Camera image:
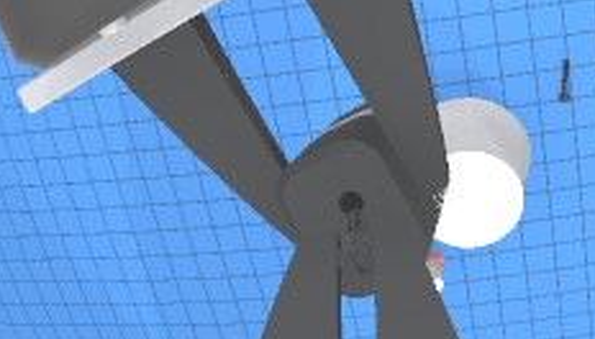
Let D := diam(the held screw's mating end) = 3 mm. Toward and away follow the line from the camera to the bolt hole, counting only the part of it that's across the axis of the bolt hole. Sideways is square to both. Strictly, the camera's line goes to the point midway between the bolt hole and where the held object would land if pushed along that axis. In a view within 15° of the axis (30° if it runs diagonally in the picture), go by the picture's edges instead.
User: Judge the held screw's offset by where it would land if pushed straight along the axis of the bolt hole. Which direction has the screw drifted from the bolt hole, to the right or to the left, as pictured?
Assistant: It has drifted to the right.
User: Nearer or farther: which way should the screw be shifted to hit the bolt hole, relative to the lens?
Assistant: Nearer
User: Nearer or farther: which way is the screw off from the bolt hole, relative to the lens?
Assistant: Farther
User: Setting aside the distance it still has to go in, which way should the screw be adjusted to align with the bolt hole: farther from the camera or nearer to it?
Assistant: Nearer
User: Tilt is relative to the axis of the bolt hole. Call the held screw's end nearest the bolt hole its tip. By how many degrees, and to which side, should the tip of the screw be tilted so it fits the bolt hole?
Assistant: 10.0° to the right
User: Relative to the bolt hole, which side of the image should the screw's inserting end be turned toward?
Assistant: Right
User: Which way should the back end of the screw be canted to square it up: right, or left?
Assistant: It should be canted left.
